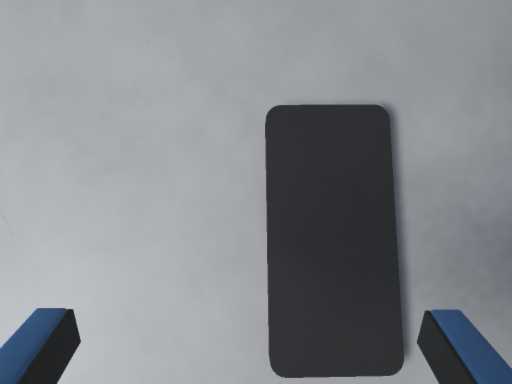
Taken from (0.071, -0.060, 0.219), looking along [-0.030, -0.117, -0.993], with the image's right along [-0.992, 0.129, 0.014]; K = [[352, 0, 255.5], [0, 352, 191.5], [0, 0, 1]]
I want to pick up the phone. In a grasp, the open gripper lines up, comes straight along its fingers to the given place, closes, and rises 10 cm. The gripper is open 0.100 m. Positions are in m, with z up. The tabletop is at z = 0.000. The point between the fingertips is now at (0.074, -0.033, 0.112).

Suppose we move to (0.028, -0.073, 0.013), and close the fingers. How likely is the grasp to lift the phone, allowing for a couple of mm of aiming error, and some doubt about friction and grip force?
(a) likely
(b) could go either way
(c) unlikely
b
